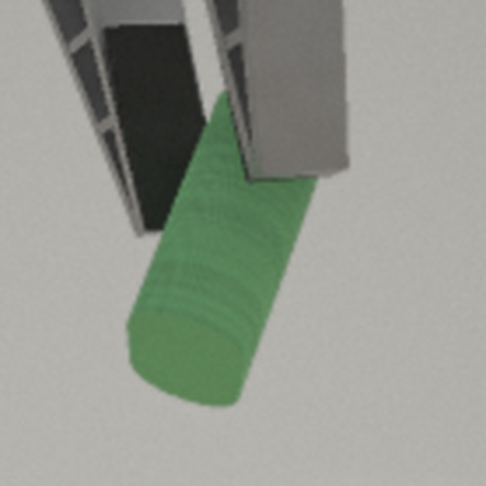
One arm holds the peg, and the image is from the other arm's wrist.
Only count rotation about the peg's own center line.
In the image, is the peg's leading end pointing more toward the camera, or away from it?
toward

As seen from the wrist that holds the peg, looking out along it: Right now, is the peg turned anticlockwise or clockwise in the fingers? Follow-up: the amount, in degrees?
31 degrees clockwise

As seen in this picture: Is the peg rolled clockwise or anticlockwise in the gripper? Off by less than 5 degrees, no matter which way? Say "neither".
anticlockwise
